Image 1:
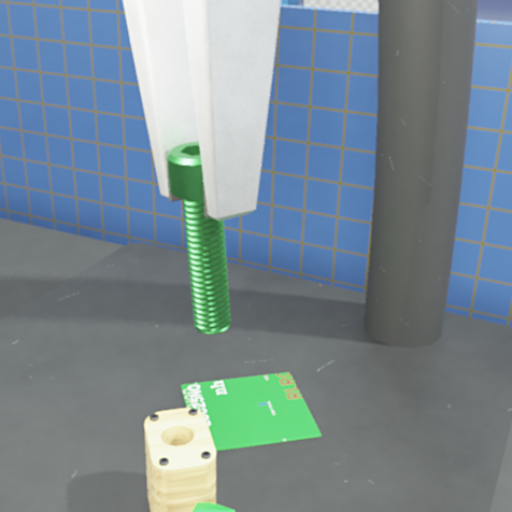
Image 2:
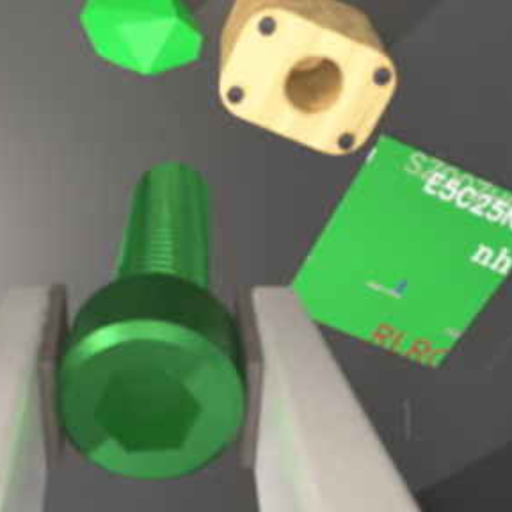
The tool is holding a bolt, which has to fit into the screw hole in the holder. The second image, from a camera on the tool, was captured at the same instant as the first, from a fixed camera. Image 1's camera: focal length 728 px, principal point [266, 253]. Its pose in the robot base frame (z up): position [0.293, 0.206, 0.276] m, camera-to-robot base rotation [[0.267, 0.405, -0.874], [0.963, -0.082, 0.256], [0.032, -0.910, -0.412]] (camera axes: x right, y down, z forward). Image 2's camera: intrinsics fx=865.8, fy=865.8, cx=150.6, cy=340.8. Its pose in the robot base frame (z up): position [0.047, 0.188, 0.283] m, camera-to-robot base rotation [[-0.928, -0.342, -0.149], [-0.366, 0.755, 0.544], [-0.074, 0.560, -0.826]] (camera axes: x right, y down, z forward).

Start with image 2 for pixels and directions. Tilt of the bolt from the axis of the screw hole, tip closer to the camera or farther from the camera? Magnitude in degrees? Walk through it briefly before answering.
Tip at [171, 197]
50 mm back along its center line: [159, 309]
If it were straight, that would be at [154, 330]
The difference has a component of 20.0 px closer to the camera
At about 5.39 px/mm, that's 20.0 / 5.39 = 3.7 mm
Its back end leans asin(3.7 / 50) = 4° that way, so its tip points farther from the camera
Answer: Farther, 4°
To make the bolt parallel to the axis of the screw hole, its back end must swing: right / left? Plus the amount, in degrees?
Left, 1°
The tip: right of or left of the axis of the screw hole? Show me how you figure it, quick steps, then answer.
Tip at [171, 197], screw hole at [315, 86]
Gap along the axis ≈ 82.4 mm
Pushed straight in, it lands at [187, 75]
Its miss has a component of 127.2 px left
Scale that way ≈ 3.55 px/mm
Offset = 127.2 / 3.55 = 35.8 mm
Answer: Left
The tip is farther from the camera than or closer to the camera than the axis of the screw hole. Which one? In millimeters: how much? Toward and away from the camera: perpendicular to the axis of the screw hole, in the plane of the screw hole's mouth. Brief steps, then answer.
Image 2: tip at [171, 197], screw hole at [315, 86]
Image 1: tip at [212, 325], screw hole at [177, 434]
Let g be the gap along the axis, d the offset away from image 2's camera, and s the offset to the right in image 2
s ≈ -35.8 mm
In image 2 it looks 12.2 mm out along the axis: 0.32 g + 0.93 d + 0.2 s = 12.2
In image 1 it looks 44.4 mm out along the axis: 0.79 g + 0.38 d + 0.49 s = 44.4
Solving: g = 82.0 mm, d = -7.4 mm
Answer: Closer, 7.4 mm
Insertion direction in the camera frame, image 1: [-0.03, 0.91, 0.41]
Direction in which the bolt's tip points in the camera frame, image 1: [0.04, 0.89, 0.45]
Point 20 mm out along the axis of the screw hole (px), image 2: [321, 110]
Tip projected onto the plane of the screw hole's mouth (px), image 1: [212, 476]
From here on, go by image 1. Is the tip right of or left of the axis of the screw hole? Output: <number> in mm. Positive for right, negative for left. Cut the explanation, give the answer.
17.0
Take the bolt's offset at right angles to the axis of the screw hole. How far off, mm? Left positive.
-17.0 mm
